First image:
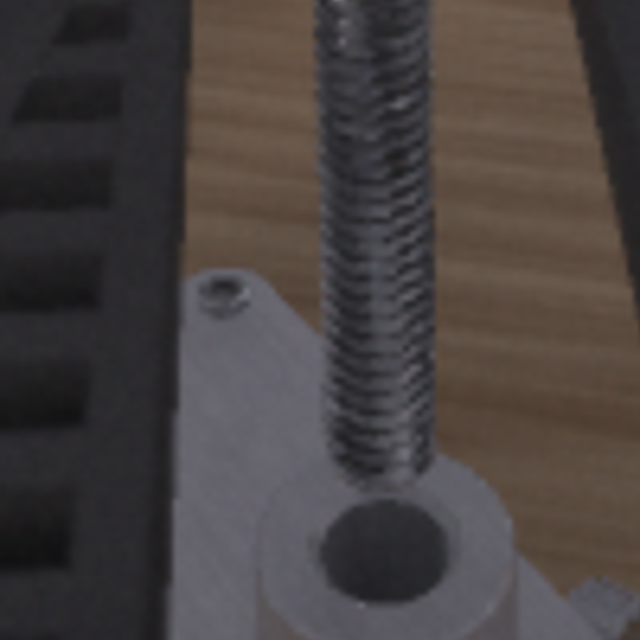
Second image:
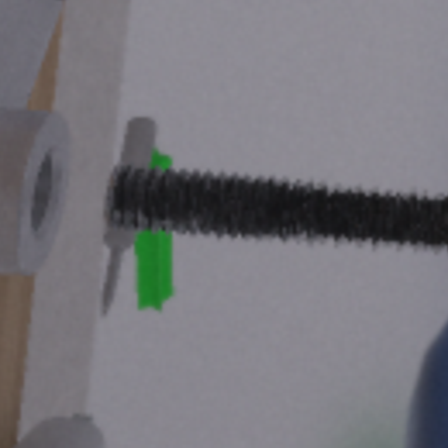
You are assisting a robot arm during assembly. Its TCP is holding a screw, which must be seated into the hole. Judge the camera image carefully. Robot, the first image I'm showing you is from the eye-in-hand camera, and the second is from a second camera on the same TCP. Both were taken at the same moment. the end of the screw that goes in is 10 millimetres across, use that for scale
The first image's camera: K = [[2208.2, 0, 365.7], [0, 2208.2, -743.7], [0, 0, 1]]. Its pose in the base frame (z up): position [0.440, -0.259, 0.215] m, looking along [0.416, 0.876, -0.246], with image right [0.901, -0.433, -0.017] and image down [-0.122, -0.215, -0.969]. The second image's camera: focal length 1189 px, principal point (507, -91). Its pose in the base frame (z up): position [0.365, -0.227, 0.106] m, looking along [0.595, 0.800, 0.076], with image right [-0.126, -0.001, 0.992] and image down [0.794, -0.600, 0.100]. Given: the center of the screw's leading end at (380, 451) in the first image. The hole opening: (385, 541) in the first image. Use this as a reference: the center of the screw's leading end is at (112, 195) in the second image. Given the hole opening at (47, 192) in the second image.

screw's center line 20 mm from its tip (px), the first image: (377, 254)
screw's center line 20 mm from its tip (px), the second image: (250, 207)
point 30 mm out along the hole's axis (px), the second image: (255, 209)
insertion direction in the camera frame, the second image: [-0.99, -0.10, -0.08]
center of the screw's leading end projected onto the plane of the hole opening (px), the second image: (47, 190)
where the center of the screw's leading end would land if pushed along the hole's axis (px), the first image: (382, 539)
